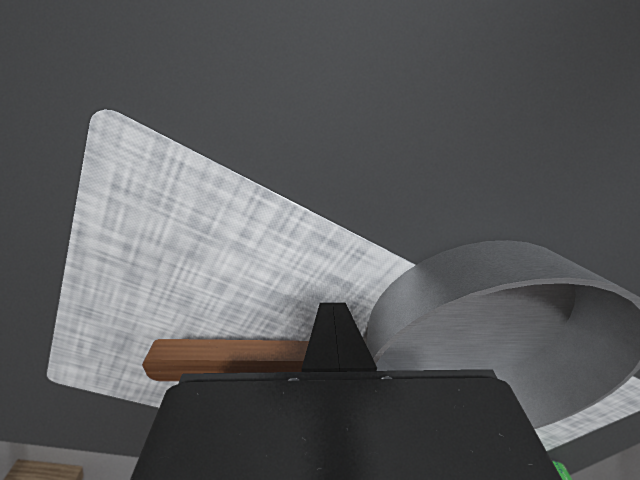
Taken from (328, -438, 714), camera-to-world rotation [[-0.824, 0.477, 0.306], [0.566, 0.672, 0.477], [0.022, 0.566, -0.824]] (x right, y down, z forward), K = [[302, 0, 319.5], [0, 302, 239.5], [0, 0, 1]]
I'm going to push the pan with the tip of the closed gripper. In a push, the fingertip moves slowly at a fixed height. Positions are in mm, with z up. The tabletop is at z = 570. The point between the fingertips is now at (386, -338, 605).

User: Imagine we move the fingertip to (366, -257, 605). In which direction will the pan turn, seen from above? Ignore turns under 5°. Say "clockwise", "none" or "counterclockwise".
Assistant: counterclockwise

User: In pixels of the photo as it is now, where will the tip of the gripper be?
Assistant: (431, 366)

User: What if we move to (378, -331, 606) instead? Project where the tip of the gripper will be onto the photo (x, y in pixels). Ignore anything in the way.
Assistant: (353, 307)

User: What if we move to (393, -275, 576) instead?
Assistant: (370, 329)
